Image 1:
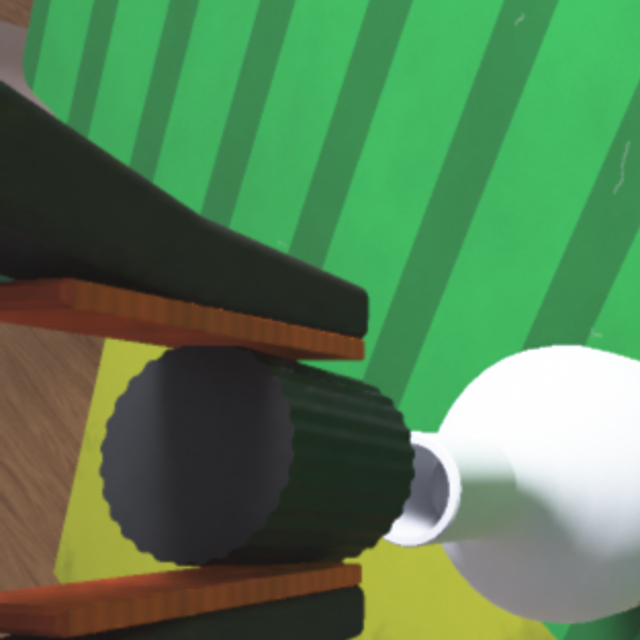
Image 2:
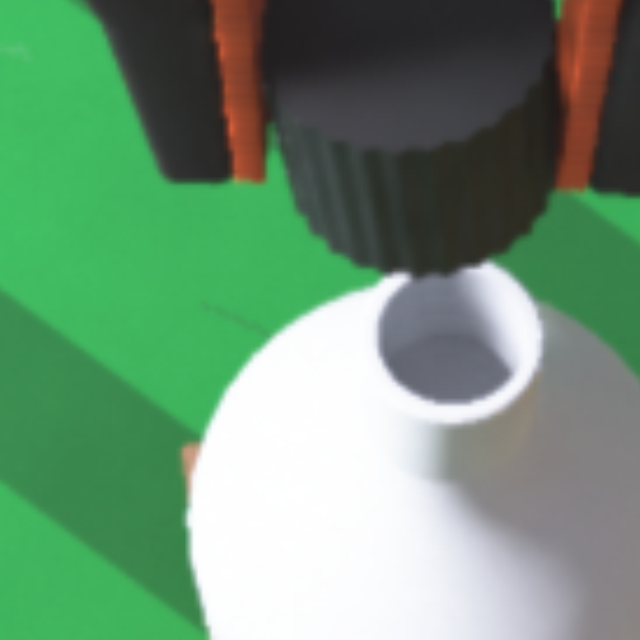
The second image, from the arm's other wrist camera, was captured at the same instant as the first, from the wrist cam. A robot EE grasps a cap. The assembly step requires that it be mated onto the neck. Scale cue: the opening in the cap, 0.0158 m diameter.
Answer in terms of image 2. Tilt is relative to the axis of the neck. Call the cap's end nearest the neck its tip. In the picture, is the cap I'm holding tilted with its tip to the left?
No
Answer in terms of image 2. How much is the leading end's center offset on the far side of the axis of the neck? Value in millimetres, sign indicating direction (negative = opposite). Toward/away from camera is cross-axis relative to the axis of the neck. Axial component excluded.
5.0
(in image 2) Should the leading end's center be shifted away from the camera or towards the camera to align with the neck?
Towards
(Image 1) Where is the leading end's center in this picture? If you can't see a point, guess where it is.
(331, 469)
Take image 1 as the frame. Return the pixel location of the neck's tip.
(408, 489)
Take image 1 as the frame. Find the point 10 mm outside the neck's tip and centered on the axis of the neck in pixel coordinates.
(347, 491)
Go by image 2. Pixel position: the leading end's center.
(424, 159)
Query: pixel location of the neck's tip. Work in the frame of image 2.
(451, 335)
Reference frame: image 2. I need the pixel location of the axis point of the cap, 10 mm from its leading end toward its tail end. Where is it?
(412, 76)
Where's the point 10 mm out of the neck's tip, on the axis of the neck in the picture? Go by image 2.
(456, 275)
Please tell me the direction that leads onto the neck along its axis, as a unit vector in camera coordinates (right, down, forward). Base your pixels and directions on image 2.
[-0.05, 0.47, 0.88]
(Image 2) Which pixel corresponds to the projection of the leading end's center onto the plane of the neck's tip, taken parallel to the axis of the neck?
(420, 277)
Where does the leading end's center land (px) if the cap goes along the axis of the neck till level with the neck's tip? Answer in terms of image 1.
(443, 469)
